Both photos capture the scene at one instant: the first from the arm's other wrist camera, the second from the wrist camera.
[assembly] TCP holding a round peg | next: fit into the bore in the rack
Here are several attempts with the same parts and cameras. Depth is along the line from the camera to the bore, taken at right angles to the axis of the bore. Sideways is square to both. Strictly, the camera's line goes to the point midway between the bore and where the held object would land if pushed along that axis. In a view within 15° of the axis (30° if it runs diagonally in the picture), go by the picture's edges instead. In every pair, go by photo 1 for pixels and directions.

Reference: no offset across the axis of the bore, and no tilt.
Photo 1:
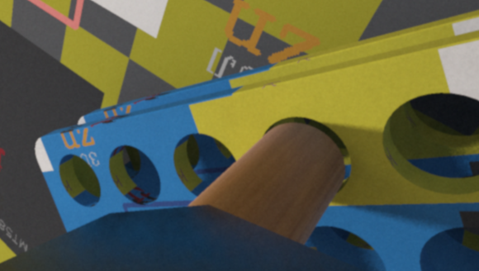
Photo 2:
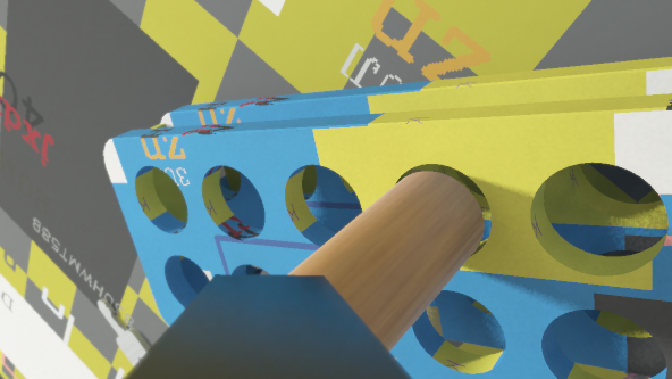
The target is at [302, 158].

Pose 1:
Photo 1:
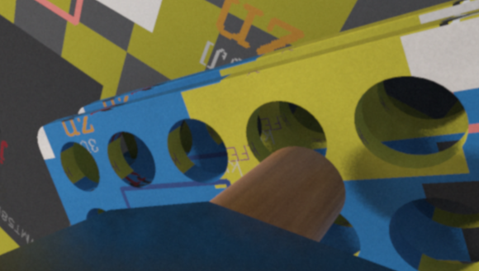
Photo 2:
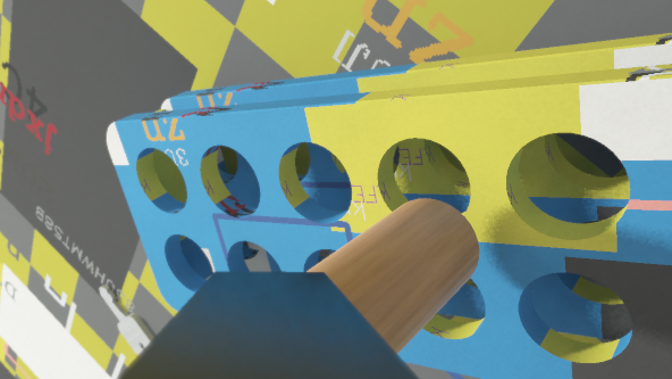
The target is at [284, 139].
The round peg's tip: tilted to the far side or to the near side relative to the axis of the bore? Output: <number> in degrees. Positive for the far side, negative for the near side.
5
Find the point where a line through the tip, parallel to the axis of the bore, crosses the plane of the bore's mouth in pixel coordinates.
[314, 168]
